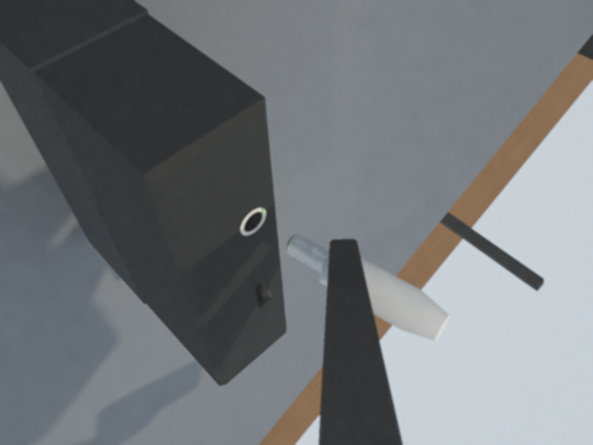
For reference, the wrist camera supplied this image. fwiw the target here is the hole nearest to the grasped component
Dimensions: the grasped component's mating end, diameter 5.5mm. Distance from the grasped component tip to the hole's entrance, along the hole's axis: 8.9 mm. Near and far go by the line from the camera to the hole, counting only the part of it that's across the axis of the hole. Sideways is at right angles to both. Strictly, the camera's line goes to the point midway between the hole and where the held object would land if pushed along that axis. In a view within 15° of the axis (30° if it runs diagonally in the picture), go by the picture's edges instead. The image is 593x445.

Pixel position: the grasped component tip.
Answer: (291, 242)
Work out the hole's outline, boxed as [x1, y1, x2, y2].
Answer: [243, 211, 262, 232]
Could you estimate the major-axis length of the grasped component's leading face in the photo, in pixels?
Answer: 17
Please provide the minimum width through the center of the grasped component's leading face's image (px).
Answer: 6
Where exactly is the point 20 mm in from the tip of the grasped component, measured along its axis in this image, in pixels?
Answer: (365, 284)
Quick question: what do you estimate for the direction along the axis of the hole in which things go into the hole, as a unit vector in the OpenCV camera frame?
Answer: [-0.68, -0.57, 0.46]
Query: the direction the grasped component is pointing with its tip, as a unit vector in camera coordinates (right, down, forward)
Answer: [-0.81, -0.44, 0.40]
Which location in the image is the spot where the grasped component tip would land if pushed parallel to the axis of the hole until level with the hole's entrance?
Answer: (265, 220)
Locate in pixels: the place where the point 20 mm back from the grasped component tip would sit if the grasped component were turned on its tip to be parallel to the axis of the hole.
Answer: (354, 296)
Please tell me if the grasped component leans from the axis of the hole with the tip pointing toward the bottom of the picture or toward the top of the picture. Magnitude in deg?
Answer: 10 degrees down
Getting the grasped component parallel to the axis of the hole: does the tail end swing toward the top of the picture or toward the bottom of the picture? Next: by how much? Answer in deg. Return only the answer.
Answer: 10 degrees down
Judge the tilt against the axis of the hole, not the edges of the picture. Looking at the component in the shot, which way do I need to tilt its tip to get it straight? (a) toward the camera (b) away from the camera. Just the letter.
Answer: b
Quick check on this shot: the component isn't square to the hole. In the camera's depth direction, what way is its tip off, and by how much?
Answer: Toward the camera, 3°
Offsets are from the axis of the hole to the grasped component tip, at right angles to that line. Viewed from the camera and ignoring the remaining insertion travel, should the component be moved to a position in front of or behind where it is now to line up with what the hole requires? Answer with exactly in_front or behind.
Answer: in_front
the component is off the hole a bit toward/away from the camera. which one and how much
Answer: away, 3.9 mm
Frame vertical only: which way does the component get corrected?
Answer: Toward the bottom
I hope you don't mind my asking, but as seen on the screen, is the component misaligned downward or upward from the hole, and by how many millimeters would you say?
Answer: Upward, 2.2 mm
